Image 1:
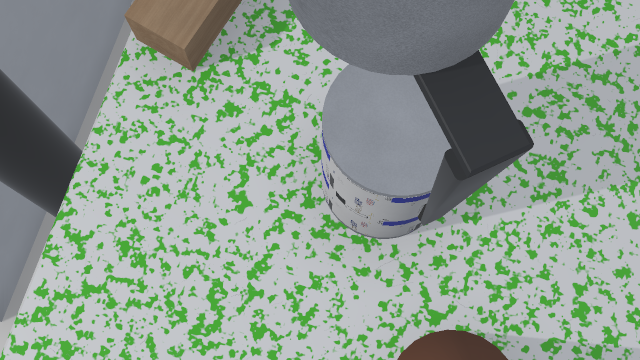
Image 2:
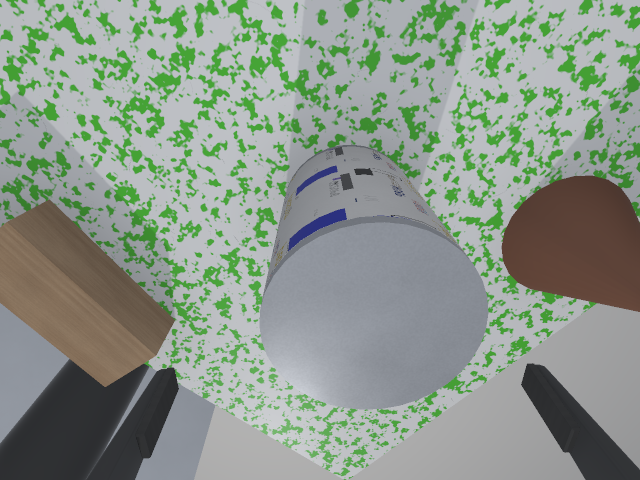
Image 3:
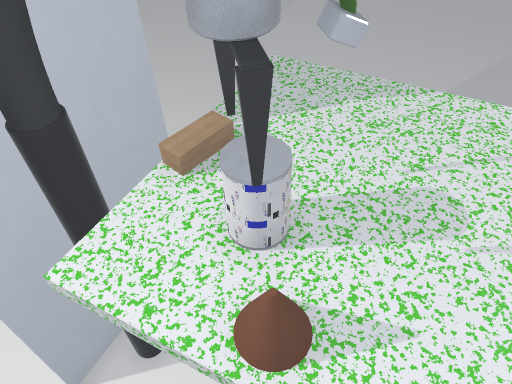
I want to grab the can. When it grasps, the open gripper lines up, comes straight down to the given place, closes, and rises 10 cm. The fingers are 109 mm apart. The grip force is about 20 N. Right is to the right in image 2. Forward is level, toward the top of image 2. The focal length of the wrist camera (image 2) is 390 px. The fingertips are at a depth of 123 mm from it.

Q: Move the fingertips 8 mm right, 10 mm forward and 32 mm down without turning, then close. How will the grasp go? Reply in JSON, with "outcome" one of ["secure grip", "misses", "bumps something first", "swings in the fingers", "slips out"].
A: {"outcome": "secure grip"}

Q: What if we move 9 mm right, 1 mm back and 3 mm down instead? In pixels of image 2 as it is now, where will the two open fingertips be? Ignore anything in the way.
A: (208, 373) and (545, 368)

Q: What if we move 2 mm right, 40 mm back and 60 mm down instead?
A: (232, 350) and (451, 347)

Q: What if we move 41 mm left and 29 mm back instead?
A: (71, 443) and (387, 438)

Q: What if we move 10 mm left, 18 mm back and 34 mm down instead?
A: (187, 349) and (451, 346)

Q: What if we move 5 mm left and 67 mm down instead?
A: (212, 272) and (443, 269)
